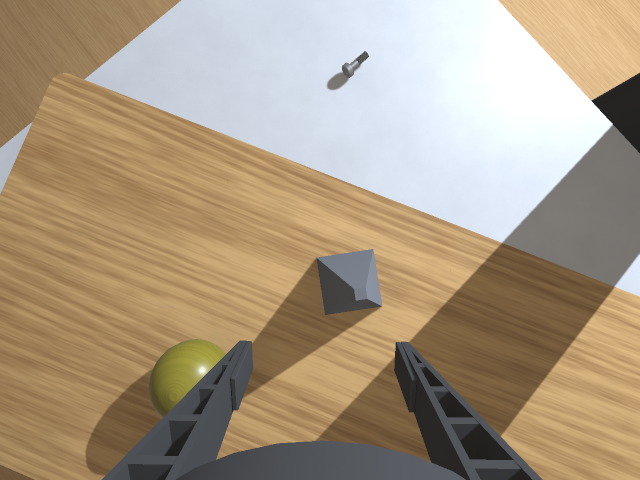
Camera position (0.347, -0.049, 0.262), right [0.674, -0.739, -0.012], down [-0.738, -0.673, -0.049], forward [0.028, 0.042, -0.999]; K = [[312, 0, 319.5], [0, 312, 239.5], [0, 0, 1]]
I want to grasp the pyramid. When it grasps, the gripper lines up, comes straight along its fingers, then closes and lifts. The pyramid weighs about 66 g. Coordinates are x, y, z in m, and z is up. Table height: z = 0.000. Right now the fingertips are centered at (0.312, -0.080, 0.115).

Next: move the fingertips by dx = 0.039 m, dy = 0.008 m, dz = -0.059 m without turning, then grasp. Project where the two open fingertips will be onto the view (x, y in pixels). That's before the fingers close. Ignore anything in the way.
(304, 274) and (405, 274)

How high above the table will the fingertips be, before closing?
0.056 m

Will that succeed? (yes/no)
yes
